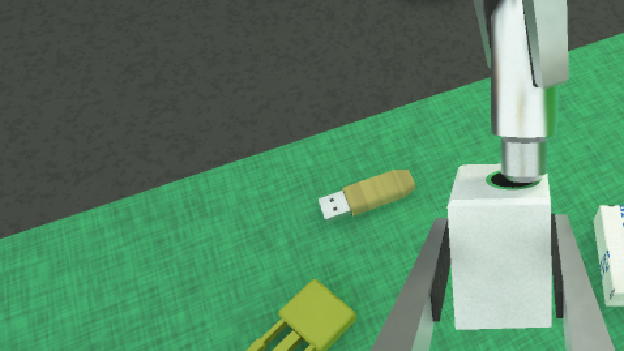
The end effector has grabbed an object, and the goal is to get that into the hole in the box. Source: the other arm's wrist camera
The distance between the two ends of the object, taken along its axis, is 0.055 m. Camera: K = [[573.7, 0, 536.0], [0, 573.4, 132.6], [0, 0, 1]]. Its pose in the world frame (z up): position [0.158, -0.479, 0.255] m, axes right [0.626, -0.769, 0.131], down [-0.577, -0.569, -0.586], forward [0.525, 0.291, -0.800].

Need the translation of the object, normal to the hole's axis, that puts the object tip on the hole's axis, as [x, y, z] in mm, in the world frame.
[1.3, 4.6, -3.3]

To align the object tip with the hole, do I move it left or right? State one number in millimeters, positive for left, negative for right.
3

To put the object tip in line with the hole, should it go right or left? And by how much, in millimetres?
3 mm left

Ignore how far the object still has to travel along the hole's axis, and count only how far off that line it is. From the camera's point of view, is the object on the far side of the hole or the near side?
The near side

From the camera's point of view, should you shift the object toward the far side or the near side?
The far side

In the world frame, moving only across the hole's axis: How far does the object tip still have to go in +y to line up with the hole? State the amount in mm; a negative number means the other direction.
5

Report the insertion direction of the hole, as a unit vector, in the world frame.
[-0.38, -0.46, -0.80]

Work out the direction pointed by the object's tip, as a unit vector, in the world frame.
[-0.51, -0.52, -0.69]

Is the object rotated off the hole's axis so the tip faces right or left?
Left

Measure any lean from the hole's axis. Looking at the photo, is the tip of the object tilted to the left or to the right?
To the left.

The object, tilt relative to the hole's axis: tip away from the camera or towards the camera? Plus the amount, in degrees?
10° towards

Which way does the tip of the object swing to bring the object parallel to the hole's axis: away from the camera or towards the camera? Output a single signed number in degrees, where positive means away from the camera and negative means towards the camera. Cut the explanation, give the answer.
10

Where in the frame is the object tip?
x=523, y=179

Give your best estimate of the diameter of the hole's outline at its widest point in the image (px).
46

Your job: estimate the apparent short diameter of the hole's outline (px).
17

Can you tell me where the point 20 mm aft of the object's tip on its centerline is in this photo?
x=524, y=112

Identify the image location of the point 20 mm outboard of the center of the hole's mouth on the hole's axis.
x=512, y=116

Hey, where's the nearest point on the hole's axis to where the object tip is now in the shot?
x=513, y=173

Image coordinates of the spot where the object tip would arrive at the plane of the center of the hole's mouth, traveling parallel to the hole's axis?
x=523, y=184

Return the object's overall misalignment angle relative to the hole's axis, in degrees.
10
